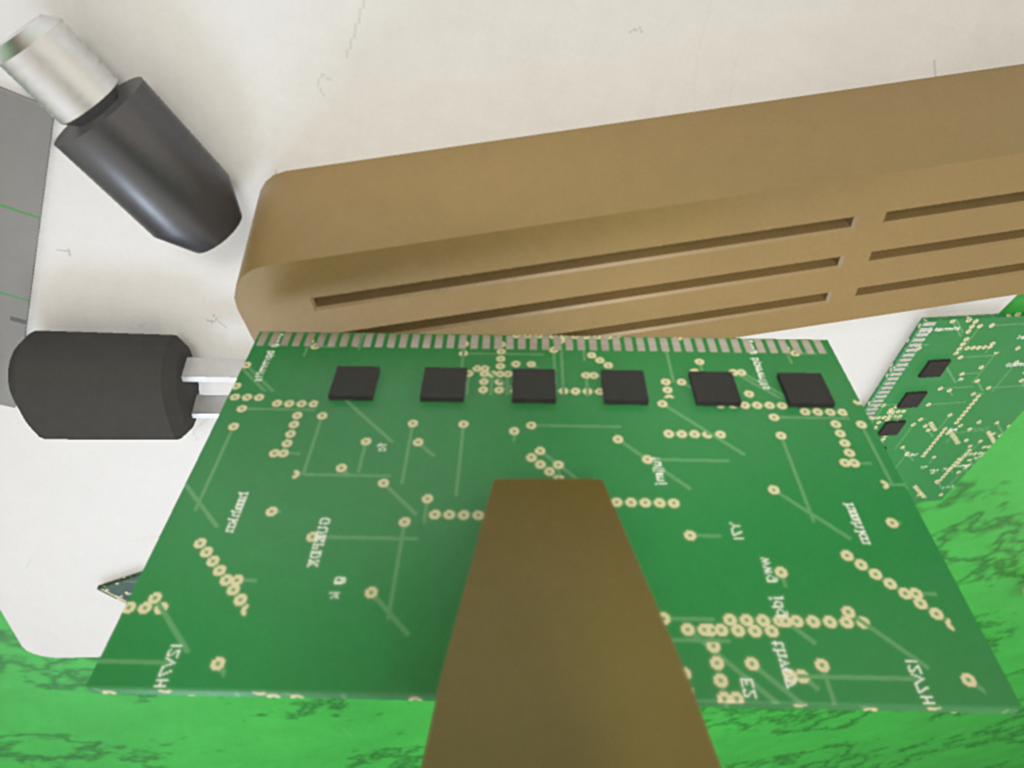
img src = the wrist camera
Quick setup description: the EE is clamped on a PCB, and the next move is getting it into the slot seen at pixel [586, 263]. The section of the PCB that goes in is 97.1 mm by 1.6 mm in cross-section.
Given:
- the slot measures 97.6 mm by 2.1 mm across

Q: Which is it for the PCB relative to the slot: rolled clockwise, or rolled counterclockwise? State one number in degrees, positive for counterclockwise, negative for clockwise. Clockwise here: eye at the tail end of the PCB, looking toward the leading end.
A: -5.3

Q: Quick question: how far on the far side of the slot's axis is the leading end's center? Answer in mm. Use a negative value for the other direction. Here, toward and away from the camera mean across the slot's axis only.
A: 3.5

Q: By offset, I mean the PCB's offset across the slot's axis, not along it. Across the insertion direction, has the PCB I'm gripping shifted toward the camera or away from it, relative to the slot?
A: It has shifted away from the camera.

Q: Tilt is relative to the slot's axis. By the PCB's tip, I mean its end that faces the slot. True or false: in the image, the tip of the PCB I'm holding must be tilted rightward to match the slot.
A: False

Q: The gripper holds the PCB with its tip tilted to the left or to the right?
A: The tip is tilted to the right.

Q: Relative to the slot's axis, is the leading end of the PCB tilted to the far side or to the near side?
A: Far side

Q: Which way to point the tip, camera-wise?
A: Toward the camera.
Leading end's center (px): (541, 338)
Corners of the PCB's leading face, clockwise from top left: (274, 330), (812, 338), (809, 345), (276, 338)
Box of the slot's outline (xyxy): [324, 220, 844, 307]
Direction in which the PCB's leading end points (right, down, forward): [0.02, -0.68, 0.74]
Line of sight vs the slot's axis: 38.6°
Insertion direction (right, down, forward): [-0.13, -0.72, 0.68]
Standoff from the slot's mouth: 11.6 mm
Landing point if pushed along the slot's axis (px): (531, 295)
